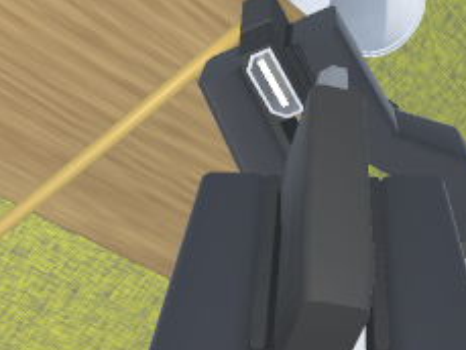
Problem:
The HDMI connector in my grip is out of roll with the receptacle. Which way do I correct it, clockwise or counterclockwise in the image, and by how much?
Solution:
Counterclockwise, by 39°.
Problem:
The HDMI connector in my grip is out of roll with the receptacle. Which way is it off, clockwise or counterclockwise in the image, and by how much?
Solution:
Clockwise, by 39°.
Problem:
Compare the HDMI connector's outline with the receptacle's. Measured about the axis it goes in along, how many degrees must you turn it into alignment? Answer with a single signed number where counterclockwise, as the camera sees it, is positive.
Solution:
+39 degrees
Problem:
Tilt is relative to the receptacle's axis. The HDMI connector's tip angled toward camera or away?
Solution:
toward
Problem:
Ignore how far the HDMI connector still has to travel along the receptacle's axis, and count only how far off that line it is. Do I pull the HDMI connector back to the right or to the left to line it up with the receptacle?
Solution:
left
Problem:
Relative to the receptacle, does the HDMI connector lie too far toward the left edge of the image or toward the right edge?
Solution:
It lies too far toward the right edge.
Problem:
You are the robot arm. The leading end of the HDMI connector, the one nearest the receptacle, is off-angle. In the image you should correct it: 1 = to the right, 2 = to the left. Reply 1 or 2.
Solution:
2
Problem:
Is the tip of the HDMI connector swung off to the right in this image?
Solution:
Yes.
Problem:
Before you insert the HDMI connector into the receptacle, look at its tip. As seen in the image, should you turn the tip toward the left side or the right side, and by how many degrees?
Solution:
The left side, 5 degrees
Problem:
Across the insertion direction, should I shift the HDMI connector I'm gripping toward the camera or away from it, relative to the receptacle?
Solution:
I should shift it away from the camera.
